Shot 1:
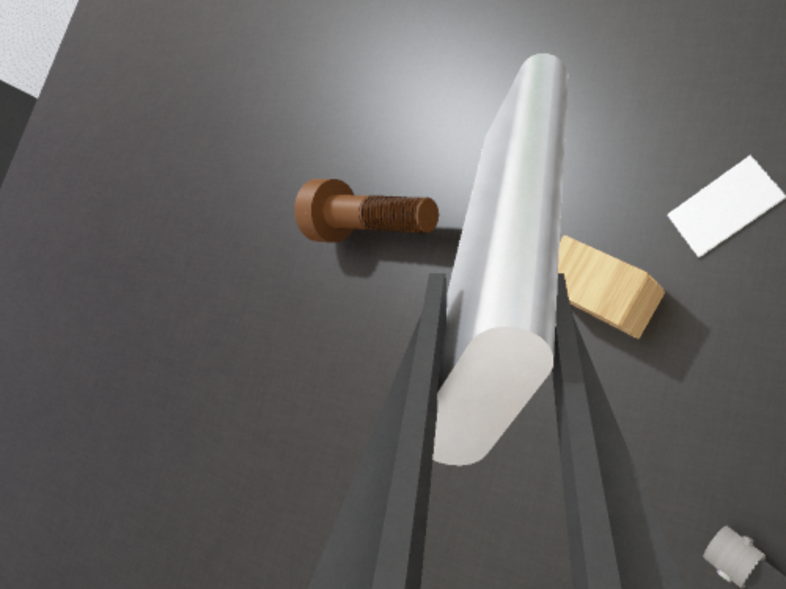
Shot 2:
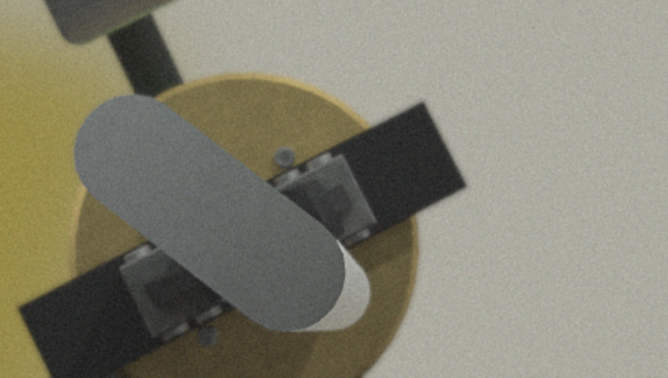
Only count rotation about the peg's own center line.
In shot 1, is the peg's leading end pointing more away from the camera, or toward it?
Away
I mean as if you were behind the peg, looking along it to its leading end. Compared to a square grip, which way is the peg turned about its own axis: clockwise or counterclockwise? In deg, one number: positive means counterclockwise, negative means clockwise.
-25
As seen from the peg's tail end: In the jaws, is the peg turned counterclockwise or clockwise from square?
Clockwise
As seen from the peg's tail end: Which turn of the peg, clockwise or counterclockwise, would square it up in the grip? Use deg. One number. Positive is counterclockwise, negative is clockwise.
+25
